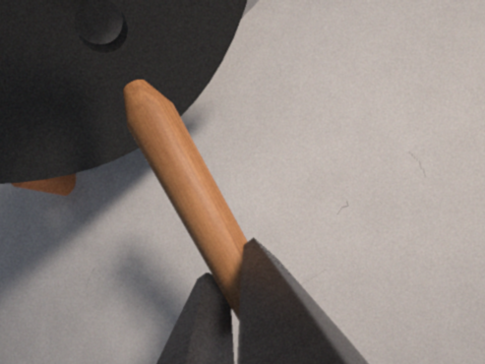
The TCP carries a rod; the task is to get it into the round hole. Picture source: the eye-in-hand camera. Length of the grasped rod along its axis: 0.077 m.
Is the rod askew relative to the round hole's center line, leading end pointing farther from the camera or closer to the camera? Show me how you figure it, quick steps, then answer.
If it were straight, the rod would be seen about 41° from end-on
It's seen about 64° from end-on
Its rear end leans 64 - 41 = 23° farther from the camera, so its leading end points closer to the camera
=> closer
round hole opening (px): x=102, y=27
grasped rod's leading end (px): x=134, y=87
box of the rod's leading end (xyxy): [123, 79, 146, 95]
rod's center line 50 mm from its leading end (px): x=219, y=238
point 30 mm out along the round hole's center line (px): x=139, y=94
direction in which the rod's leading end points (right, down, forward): [-0.47, -0.87, -0.13]
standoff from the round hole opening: 27.2 mm
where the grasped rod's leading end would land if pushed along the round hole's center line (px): x=101, y=28
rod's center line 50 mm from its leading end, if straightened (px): x=215, y=231
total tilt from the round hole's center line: 23 degrees
